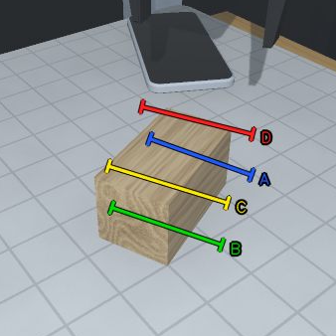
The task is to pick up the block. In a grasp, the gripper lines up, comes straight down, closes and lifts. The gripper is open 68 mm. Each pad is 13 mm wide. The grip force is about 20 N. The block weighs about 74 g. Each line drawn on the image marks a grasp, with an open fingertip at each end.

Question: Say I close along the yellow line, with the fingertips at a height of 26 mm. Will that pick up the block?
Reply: Yes
